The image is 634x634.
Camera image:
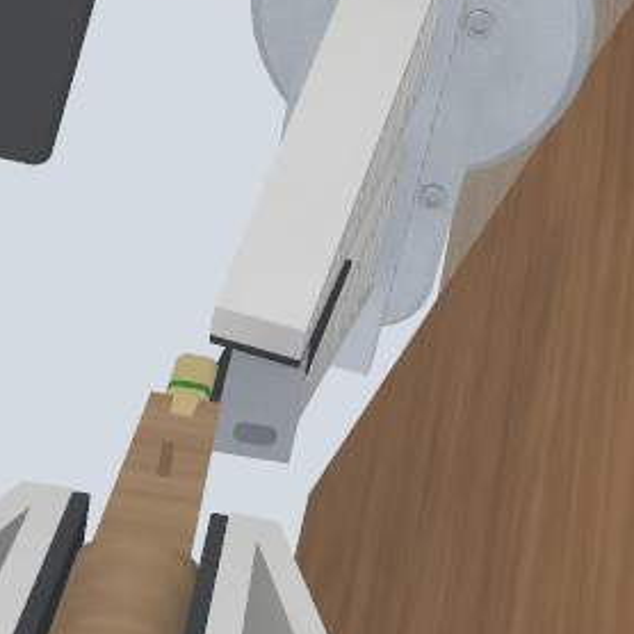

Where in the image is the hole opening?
(254,434)
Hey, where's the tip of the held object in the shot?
(197,364)
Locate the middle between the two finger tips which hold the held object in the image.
(143,551)
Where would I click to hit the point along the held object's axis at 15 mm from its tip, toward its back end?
(164,474)
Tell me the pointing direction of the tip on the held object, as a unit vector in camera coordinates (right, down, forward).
[-0.01, -0.45, 0.89]
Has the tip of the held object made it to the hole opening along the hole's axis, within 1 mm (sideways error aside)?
yes
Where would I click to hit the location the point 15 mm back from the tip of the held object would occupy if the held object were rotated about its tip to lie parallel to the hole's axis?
(165,476)
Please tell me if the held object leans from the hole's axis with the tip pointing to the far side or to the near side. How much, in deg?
0.6 degrees to the far side
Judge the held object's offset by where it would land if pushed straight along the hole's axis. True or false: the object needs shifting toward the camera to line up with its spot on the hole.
False
